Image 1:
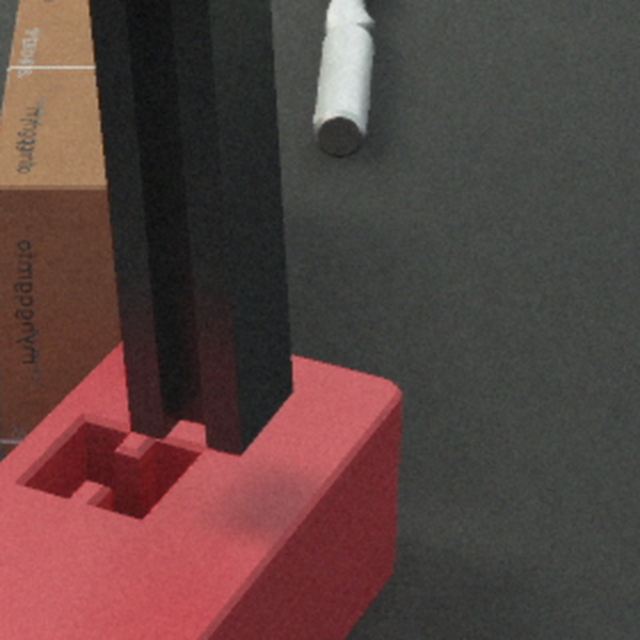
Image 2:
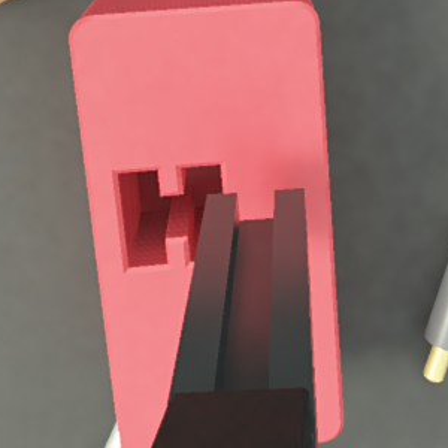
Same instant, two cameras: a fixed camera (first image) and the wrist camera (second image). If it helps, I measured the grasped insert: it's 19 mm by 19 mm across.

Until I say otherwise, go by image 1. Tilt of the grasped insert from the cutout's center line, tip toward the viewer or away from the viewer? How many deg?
0°

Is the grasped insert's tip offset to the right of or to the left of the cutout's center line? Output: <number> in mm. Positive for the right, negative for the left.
+16.0

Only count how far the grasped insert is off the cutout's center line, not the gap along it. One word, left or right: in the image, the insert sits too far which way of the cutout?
right

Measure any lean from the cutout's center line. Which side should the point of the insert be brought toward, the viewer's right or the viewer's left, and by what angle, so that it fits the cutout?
The viewer's left, 4°

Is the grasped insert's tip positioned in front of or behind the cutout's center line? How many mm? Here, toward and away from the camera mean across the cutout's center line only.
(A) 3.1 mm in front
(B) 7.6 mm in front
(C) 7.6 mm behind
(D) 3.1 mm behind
B

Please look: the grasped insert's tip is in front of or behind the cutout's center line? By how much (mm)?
7.6 mm in front
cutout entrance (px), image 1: [112, 464]
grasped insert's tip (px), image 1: [213, 417]
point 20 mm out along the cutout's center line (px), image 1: [110, 359]
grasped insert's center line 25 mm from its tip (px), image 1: [202, 279]
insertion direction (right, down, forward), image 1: [0.03, 0.85, 0.53]
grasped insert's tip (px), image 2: [259, 232]
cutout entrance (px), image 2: [174, 218]
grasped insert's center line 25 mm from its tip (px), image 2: [256, 292]
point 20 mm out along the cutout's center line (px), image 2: [168, 256]
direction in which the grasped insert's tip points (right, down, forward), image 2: [-0.06, -0.29, 0.96]
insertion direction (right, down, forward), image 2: [-0.11, -0.25, 0.96]
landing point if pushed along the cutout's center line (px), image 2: [257, 208]
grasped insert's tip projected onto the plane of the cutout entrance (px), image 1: [213, 490]

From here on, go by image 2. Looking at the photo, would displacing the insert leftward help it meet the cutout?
Yes

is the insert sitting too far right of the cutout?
yes

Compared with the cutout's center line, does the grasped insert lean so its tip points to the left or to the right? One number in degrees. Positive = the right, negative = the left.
+3

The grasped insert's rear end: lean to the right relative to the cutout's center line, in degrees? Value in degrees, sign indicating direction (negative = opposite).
-3
